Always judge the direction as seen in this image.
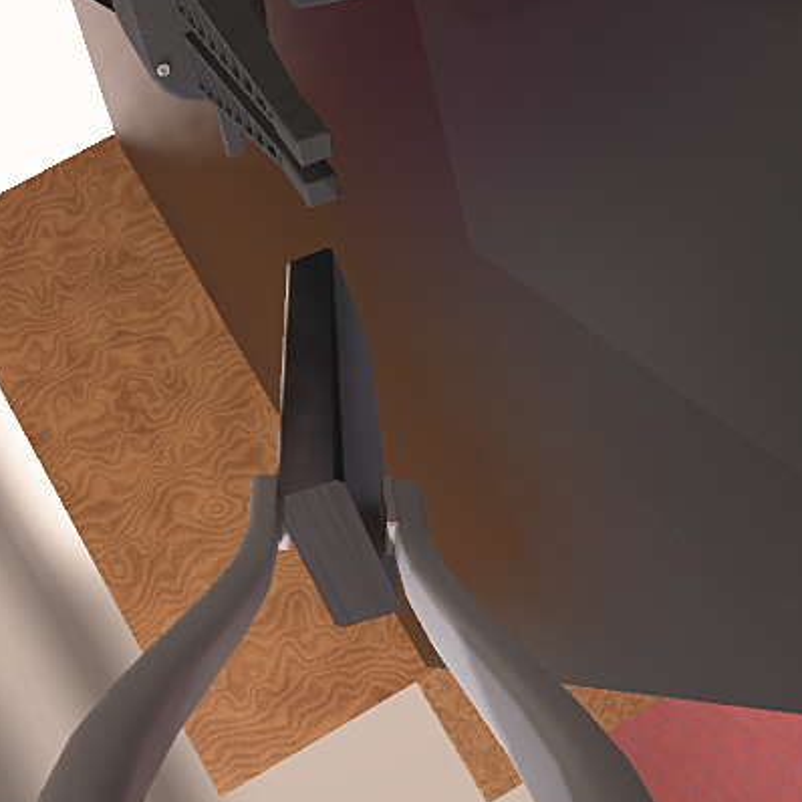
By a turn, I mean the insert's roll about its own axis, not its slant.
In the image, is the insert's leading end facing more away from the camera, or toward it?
away
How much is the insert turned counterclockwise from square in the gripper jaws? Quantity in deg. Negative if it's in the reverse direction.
25
